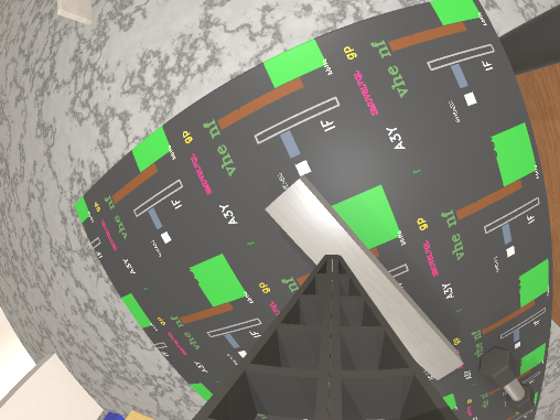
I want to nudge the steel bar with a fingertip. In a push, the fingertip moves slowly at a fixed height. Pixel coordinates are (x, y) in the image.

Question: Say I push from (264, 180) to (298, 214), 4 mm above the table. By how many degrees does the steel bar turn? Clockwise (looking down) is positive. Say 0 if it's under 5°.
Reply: 0
